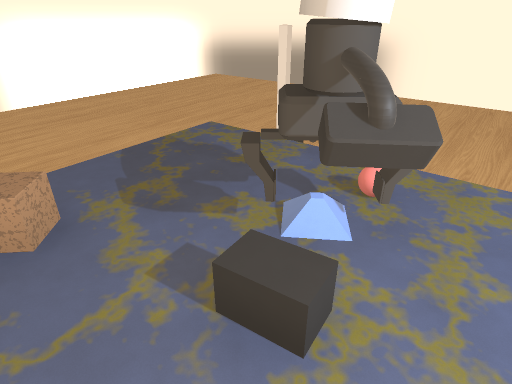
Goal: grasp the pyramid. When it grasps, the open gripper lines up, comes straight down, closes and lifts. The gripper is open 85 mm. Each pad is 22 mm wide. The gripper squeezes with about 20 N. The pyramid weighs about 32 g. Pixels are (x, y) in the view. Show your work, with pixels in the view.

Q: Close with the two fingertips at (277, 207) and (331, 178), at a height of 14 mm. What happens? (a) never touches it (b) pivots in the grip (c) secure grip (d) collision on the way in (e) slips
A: Way in: clear.
The fingers overlap it by 7 mm from their tips.
They meet a corner or a slope.
That's too steep for friction to hold.
Answer: e
